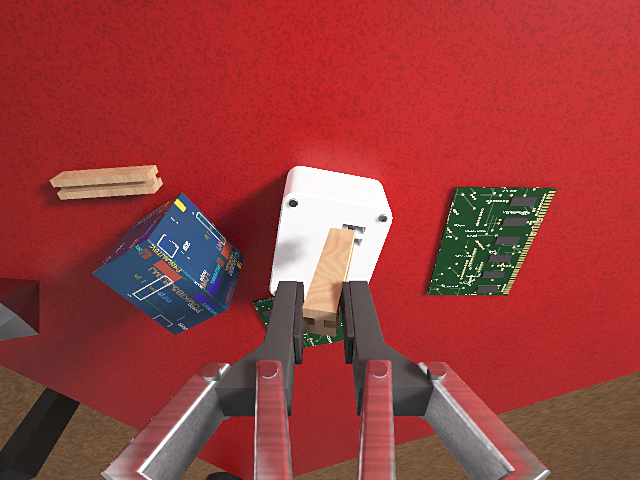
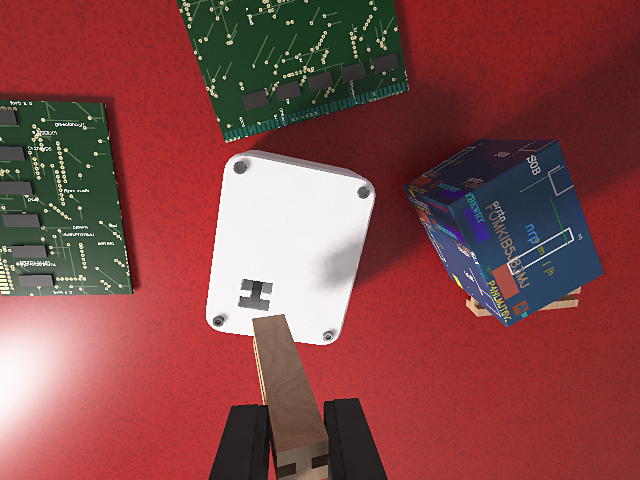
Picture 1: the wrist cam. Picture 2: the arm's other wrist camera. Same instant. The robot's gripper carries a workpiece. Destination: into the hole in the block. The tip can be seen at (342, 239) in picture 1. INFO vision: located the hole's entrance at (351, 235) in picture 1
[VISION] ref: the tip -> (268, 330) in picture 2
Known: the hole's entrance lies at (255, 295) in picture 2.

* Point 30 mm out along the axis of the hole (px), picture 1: (356, 273)
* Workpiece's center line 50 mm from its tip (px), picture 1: (321, 316)
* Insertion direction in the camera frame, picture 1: [0.00, -0.58, 0.82]
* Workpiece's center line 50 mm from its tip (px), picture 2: (300, 452)
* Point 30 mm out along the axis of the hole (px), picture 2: (246, 338)
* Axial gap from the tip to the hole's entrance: 13.9 mm
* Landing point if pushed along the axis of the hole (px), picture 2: (270, 311)
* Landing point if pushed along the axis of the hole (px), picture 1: (340, 223)
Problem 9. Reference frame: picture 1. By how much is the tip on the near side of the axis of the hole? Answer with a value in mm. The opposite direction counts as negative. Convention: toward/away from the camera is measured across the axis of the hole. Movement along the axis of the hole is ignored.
8.0
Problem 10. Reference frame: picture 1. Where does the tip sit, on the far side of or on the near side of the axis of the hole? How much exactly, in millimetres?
Near side, 8.0 mm
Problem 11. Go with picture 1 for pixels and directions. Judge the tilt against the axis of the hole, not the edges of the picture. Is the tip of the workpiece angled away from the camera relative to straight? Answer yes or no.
yes
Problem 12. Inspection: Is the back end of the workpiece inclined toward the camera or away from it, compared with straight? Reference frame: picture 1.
The back end is inclined 3.6° toward the camera.
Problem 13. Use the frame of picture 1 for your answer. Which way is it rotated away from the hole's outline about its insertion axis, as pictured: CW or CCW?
CCW
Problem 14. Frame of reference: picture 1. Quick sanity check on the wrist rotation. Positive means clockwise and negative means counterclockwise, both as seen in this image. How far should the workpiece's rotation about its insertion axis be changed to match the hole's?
11.7°
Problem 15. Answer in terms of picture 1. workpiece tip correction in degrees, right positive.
-11.2
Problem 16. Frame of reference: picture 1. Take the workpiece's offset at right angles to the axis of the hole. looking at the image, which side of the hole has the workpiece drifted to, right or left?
left
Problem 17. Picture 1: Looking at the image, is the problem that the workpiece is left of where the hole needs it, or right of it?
It's left of it.
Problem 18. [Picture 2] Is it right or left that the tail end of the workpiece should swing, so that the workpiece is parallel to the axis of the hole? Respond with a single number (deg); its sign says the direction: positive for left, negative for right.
11.7
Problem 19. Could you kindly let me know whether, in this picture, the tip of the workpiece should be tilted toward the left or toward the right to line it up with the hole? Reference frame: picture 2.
The tip should be tilted toward the right.
